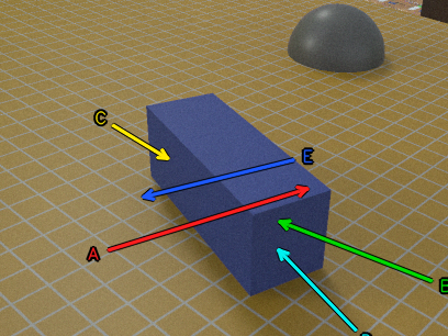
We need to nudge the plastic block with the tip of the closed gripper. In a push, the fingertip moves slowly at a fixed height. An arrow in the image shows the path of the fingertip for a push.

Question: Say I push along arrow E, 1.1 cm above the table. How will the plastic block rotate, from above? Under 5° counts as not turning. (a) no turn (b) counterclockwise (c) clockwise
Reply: b
